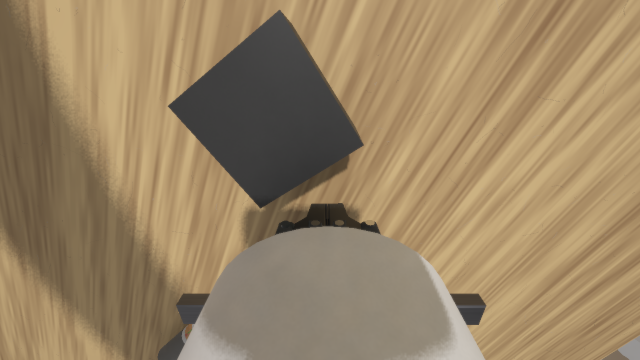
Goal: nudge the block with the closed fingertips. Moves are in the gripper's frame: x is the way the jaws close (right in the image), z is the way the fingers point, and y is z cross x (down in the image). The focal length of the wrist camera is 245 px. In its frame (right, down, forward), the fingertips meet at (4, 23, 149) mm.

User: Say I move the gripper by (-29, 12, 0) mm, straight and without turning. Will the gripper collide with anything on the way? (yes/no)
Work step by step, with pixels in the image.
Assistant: Path of the gripper's tip: (327, 217) to (281, 233)
Height above the table: 8 mm to 8 mm
Nothing is in the way.
Answer: no
